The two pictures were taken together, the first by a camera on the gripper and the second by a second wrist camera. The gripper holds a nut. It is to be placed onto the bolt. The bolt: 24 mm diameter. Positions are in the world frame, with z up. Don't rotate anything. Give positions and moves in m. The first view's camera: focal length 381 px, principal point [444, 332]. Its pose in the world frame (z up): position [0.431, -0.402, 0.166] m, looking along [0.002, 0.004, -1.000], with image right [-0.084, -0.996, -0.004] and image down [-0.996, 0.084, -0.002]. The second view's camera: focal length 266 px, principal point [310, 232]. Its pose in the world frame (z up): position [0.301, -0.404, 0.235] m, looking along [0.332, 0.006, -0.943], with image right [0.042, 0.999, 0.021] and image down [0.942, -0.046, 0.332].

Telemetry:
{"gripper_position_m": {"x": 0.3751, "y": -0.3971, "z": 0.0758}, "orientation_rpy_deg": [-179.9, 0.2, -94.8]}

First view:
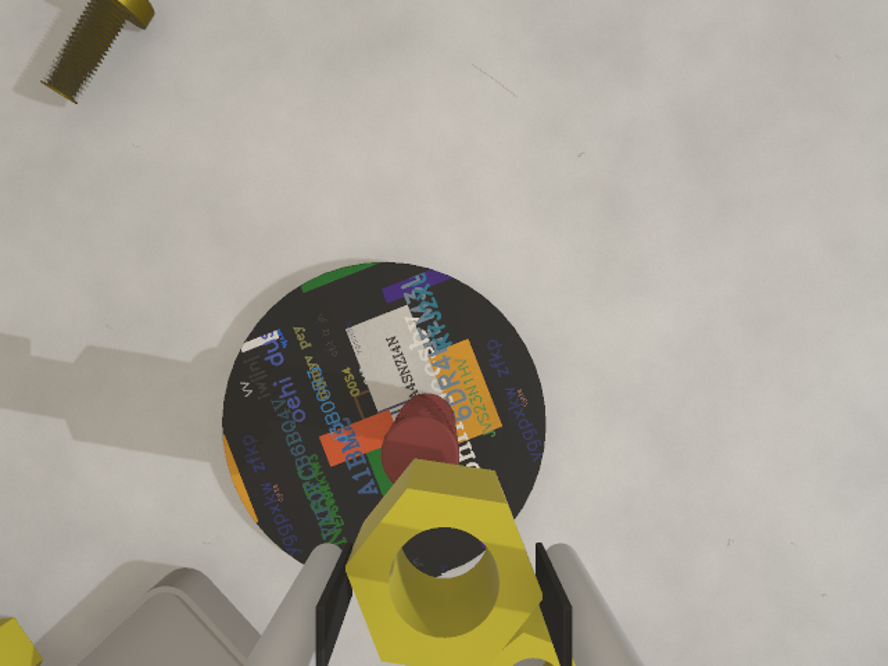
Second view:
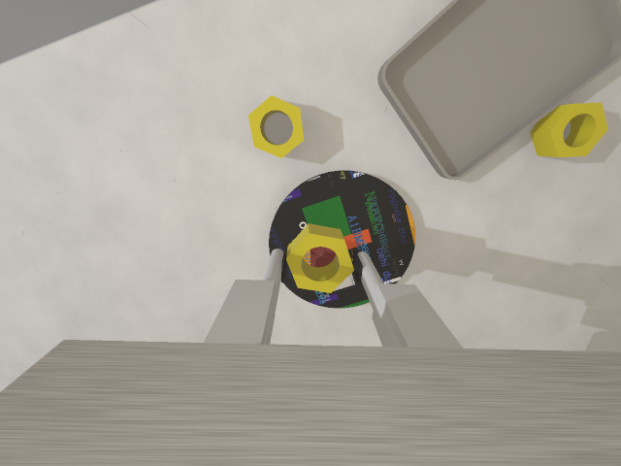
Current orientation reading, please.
[-179.9, 0.2, -94.8]
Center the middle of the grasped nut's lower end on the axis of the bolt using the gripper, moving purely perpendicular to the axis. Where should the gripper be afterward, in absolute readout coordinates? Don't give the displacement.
{"x": 0.3942, "y": -0.3914, "z": 0.0758}
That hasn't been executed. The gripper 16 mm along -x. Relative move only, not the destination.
{"x": -0.0160, "y": 0.0000, "z": 0.0000}
